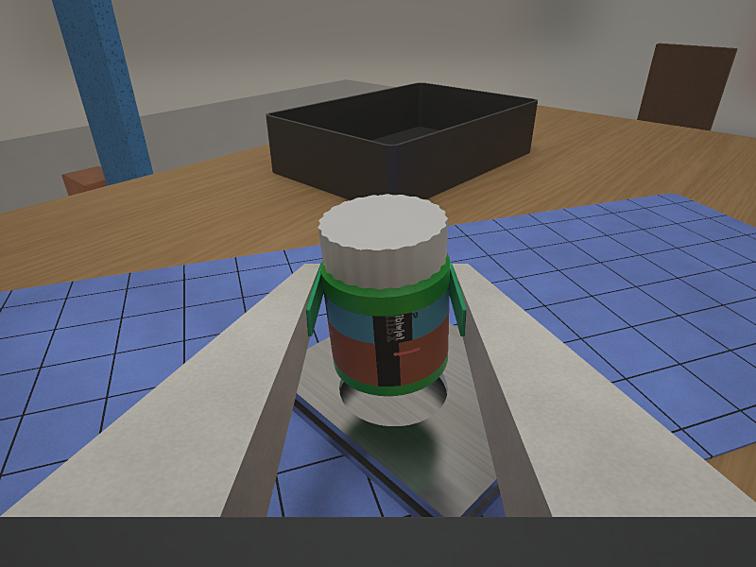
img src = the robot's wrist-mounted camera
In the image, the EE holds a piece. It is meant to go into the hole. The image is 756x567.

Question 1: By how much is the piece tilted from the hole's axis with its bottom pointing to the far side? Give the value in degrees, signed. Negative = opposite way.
1
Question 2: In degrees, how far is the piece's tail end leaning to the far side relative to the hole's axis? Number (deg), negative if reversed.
-1
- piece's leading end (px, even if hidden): (390, 359)
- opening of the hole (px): (393, 385)
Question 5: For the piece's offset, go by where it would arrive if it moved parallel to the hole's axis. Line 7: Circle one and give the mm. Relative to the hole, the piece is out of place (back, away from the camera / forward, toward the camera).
Forward, toward the camera, 9.2 mm
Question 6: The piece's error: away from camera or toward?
Toward the camera.
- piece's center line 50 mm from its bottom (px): (383, 229)
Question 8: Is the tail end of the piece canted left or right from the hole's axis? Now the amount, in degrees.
left, 3 degrees
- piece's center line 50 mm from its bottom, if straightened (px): (392, 227)
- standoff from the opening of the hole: 20.4 mm
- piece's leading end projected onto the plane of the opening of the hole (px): (390, 402)
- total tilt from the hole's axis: 3 degrees
